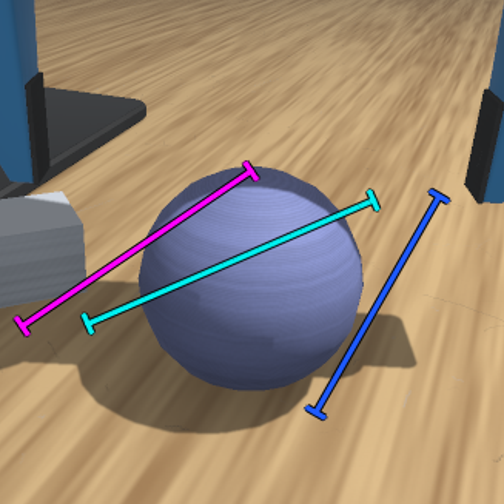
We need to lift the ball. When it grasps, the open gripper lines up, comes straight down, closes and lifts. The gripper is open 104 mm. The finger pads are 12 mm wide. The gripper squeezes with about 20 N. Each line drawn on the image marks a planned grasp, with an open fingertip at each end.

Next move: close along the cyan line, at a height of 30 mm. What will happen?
It's held firmly, and lifts cleanly.
